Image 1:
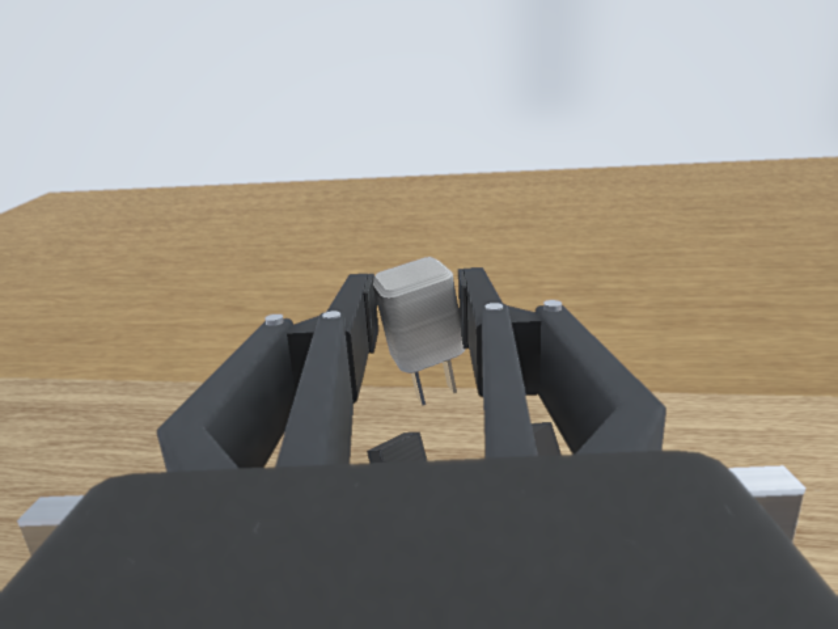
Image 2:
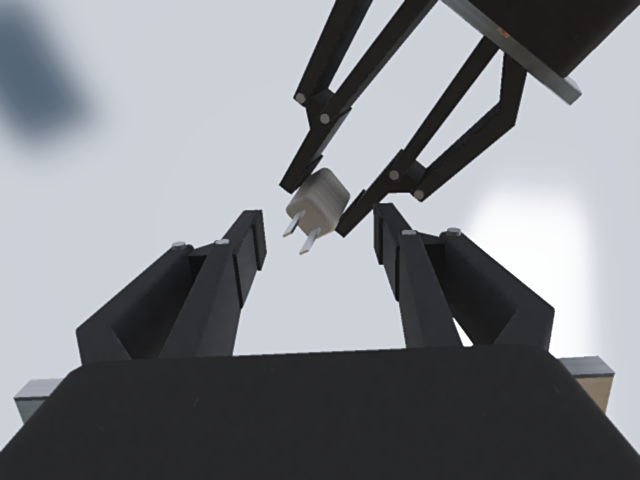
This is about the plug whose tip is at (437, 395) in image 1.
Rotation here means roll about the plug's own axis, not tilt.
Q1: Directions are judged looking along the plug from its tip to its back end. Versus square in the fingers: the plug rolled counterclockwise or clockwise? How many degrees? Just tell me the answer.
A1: 20° clockwise
